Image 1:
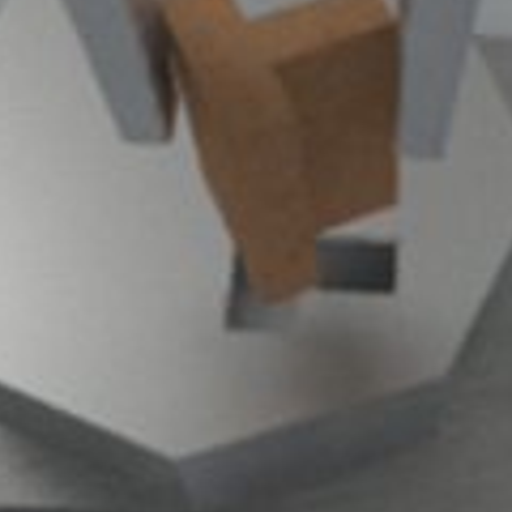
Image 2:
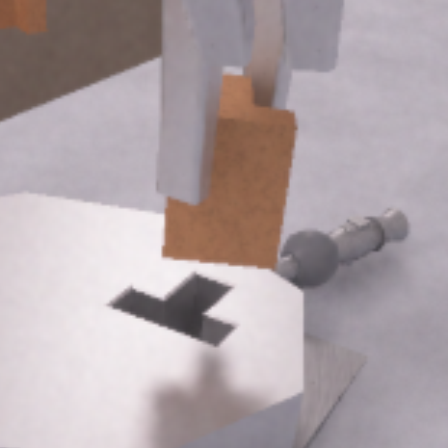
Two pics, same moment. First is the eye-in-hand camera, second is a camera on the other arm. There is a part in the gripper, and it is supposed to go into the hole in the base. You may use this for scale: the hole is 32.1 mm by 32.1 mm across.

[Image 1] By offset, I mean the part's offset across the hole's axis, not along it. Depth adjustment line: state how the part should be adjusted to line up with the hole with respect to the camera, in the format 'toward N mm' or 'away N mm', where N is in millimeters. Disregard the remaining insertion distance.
away 5.9 mm

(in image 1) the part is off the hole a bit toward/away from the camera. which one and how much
toward, 5.9 mm

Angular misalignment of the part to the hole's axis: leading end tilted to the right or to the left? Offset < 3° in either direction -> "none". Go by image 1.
none

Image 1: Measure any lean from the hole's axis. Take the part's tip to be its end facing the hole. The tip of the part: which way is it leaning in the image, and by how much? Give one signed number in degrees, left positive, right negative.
-2°

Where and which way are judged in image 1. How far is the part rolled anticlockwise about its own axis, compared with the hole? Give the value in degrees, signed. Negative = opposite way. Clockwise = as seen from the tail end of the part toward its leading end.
27

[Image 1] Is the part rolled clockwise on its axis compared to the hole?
No

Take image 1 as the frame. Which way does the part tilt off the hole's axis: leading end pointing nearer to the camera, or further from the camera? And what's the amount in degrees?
0°

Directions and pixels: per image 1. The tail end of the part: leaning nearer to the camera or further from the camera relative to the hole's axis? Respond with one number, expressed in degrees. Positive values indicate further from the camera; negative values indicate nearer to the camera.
0
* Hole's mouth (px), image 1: (314, 261)
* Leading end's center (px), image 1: (311, 214)
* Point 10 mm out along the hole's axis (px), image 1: (312, 229)
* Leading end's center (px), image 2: (218, 236)
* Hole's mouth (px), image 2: (189, 300)
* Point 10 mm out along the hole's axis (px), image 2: (193, 269)
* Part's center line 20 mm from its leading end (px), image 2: (226, 168)
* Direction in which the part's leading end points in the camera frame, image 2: [-0.20, 0.79, 0.58]
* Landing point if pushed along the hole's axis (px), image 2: (209, 305)
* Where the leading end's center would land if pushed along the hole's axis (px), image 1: (317, 286)
